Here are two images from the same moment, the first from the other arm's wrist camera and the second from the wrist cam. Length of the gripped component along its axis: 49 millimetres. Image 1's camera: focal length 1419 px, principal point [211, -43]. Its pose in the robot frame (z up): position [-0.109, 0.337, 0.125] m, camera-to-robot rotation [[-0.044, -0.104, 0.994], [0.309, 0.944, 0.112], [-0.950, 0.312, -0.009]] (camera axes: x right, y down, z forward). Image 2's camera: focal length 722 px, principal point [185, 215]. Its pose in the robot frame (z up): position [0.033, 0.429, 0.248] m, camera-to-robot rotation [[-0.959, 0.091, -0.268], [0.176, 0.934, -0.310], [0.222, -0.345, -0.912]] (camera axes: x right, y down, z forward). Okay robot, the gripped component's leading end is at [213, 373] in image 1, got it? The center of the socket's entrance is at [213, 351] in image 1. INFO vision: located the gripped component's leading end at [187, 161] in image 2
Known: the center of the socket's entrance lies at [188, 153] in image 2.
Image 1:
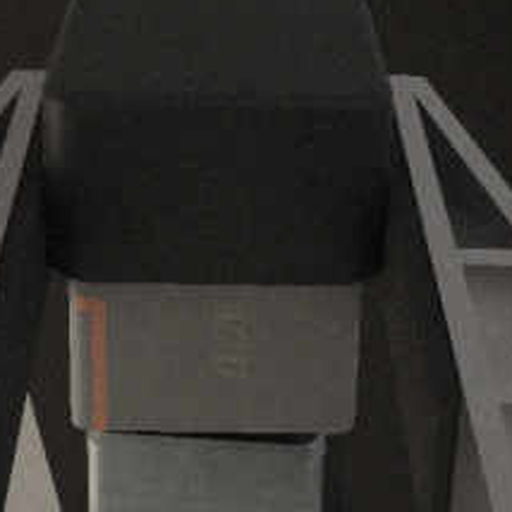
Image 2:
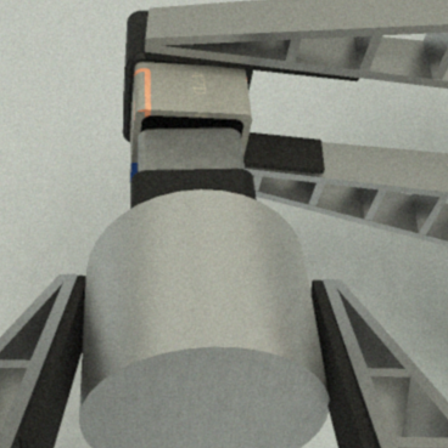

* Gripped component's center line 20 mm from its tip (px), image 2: [193, 253]
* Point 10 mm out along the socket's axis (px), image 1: [212, 461]
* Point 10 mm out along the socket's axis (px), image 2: [191, 195]
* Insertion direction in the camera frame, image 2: [-0.04, -0.78, 0.62]
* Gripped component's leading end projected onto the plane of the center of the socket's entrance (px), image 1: [214, 349]
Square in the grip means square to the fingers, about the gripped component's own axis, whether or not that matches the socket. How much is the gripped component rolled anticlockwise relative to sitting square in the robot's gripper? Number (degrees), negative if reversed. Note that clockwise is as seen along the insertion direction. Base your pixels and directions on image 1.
-2
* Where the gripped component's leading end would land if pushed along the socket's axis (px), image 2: [187, 153]
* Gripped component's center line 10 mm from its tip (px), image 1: [212, 482]
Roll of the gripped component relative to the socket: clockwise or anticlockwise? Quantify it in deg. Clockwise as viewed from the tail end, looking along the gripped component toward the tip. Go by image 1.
5° anticlockwise
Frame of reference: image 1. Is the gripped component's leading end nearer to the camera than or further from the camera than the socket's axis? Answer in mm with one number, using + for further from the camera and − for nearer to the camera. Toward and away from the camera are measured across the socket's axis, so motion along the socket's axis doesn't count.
+0.2
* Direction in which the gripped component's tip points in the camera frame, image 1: [0.01, -0.95, -0.30]
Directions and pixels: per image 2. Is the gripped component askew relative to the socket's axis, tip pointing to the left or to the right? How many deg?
0°
